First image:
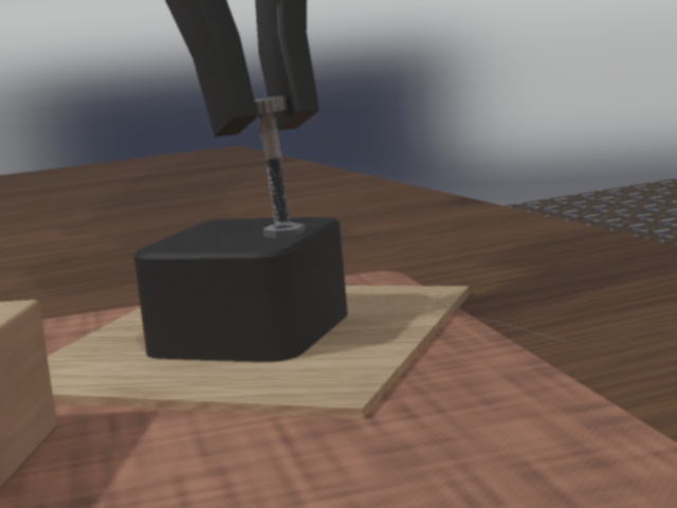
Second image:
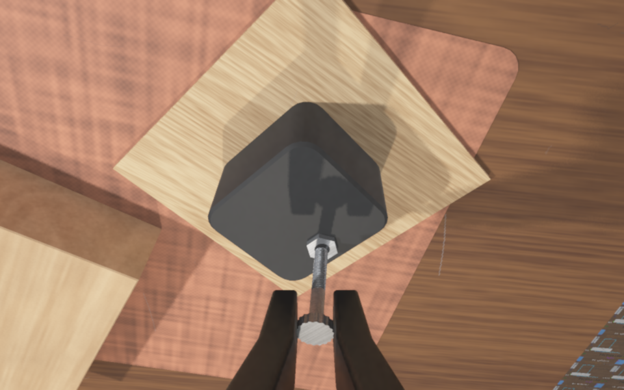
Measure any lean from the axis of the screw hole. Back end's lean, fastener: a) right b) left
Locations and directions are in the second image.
b
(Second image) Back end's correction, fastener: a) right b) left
a
